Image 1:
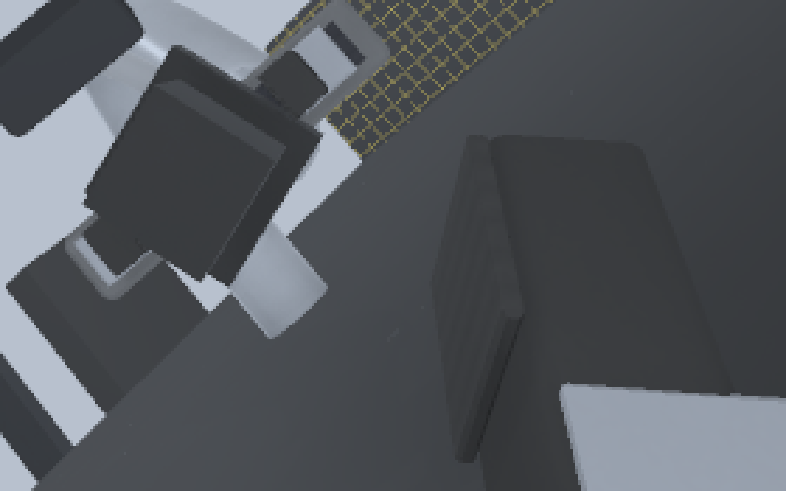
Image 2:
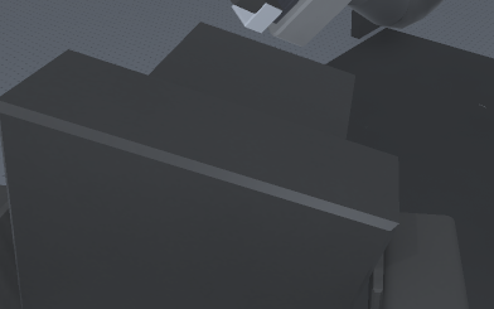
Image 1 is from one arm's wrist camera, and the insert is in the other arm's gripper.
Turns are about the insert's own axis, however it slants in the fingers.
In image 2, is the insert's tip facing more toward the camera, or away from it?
Away
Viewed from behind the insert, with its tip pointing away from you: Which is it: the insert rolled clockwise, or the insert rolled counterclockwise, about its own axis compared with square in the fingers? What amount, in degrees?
Clockwise, 17°
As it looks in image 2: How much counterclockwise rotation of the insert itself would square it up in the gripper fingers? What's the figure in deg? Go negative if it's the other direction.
17
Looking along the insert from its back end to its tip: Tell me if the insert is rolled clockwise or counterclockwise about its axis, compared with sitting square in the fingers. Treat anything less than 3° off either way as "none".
Clockwise
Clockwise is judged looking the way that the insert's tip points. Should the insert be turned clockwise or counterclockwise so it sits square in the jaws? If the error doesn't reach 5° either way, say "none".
Counterclockwise
